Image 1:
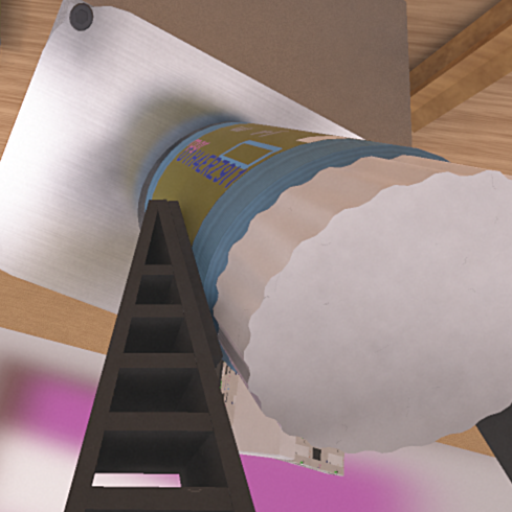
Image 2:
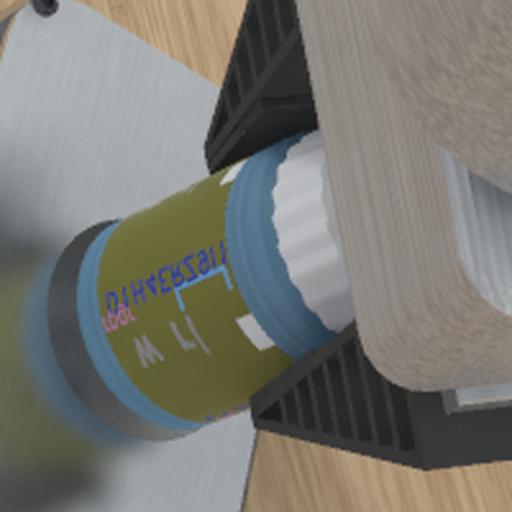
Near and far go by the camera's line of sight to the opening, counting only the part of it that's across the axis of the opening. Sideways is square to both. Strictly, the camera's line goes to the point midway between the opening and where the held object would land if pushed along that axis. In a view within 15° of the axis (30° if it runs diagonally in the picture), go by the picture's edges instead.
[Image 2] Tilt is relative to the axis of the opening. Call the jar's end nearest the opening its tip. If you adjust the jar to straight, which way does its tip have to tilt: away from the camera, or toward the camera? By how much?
Away from the camera, 5 degrees
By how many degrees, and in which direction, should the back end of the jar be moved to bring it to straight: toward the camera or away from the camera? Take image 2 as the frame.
5°, toward the camera
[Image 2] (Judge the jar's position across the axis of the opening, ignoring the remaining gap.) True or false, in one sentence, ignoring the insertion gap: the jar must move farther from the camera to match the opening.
False, it must not move farther from the camera.
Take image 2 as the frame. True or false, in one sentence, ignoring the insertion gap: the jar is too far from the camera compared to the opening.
True, it is too far from the camera.
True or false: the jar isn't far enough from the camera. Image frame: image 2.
False
